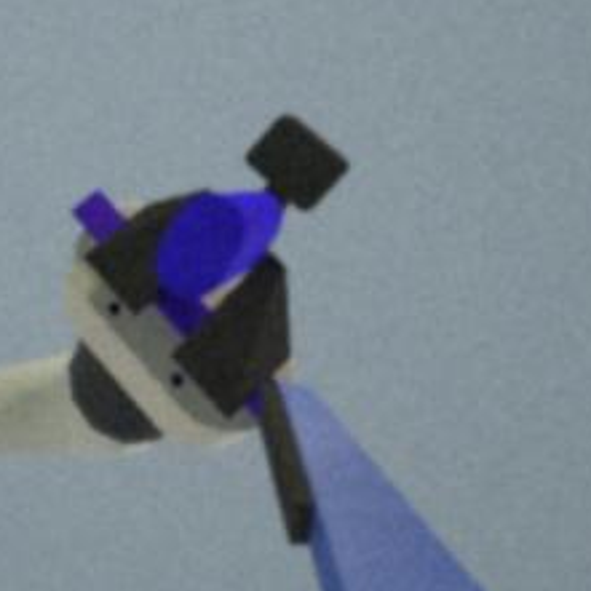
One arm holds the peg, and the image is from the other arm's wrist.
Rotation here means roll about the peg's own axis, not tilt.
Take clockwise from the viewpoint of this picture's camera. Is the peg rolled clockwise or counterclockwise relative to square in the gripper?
counterclockwise

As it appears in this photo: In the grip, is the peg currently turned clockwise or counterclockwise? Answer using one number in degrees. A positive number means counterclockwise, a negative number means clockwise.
+14

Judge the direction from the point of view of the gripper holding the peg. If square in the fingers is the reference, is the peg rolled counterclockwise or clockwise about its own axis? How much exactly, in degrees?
clockwise, 14°

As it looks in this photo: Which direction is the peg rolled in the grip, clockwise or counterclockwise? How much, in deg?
counterclockwise, 14°
